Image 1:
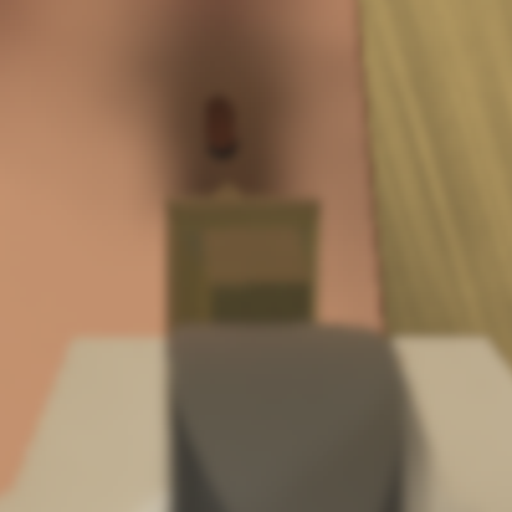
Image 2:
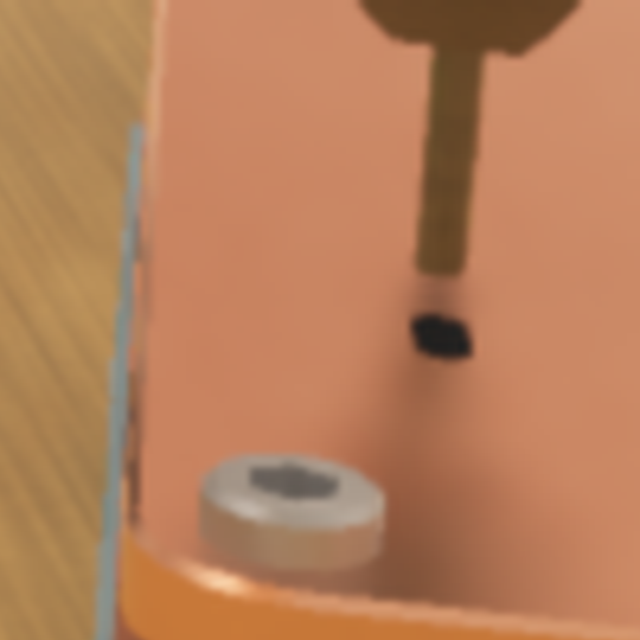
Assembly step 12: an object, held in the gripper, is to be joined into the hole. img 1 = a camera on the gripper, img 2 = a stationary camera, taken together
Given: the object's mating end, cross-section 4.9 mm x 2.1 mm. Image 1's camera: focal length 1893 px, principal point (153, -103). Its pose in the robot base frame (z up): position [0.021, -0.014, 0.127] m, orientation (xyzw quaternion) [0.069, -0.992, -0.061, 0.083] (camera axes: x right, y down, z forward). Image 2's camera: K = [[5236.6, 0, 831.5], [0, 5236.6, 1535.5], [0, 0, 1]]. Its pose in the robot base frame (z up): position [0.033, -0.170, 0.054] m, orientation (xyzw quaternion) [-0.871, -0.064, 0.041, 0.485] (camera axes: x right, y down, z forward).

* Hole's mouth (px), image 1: (220, 128)
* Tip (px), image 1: (227, 215)
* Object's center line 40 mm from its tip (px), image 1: (273, 441)
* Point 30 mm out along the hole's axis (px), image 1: (237, 260)
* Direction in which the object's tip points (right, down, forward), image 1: [-0.03, -0.15, 0.99]
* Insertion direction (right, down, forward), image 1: [0.00, -0.15, 0.99]
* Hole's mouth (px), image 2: (441, 337)
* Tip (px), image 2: (441, 259)
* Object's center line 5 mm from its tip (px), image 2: (452, 132)
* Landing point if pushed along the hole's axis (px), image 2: (439, 281)
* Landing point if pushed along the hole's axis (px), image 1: (226, 211)
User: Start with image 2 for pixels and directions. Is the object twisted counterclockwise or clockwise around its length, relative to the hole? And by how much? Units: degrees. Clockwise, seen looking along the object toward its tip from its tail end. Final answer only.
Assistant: Clockwise, 5°
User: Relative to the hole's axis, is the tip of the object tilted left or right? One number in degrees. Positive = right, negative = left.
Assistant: 2
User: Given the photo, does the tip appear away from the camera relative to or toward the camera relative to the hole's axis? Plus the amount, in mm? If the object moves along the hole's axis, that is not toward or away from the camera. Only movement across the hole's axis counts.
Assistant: Away, 6.7 mm
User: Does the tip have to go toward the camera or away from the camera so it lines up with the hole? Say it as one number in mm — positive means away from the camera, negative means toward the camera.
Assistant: -6.7
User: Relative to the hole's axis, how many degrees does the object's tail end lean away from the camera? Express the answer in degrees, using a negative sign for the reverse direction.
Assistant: 0
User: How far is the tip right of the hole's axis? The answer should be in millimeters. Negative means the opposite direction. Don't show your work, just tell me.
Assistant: -0.3
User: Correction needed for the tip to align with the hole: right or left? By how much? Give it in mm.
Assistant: Right, 0.3 mm
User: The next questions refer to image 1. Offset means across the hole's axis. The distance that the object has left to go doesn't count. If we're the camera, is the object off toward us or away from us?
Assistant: away from us
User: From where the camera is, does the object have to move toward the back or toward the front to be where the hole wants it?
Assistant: front
